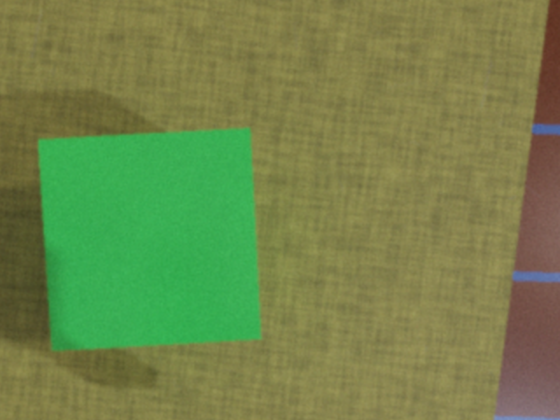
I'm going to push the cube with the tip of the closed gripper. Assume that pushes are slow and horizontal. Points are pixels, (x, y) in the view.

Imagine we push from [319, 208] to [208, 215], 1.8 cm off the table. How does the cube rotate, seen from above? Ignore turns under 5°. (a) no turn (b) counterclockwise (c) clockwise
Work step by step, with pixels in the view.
In the view, it goes mostly left.
The center of mass is at [156, 246].
The push's line passes above the center of mass.
Pushing left, above the center of mass, turns it counterclockwise.
Answer: b
